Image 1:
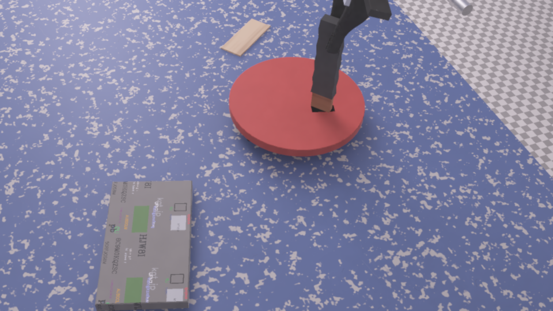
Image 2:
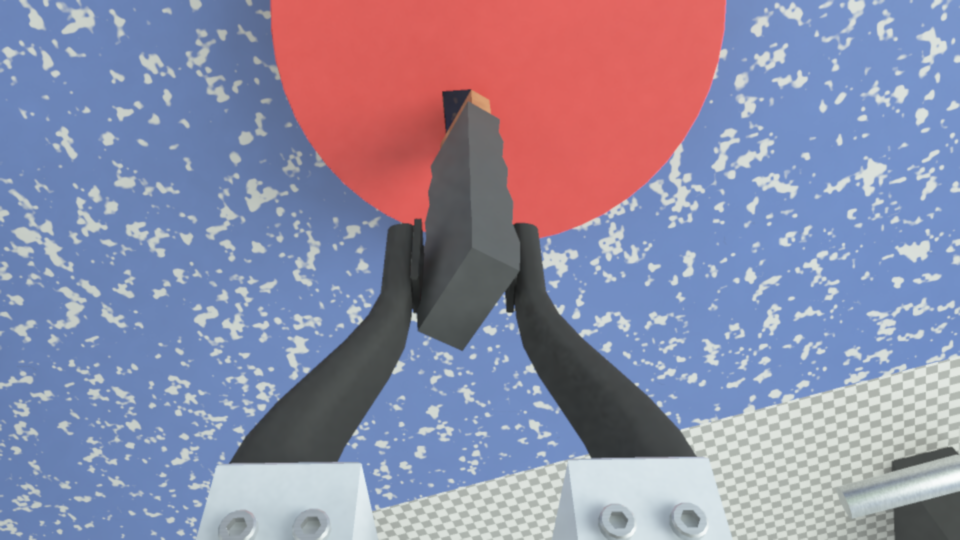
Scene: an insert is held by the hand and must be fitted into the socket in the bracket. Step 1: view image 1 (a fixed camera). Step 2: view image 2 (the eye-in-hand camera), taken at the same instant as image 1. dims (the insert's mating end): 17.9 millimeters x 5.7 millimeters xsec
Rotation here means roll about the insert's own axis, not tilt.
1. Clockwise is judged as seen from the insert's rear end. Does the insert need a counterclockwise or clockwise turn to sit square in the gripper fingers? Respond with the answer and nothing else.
counterclockwise
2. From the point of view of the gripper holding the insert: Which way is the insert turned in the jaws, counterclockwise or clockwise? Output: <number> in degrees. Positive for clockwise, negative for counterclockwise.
29.8
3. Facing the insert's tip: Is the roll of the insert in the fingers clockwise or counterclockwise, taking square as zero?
counterclockwise
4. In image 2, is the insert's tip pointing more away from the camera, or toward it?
away
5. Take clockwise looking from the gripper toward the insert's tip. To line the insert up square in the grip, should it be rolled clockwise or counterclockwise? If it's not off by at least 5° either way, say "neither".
counterclockwise
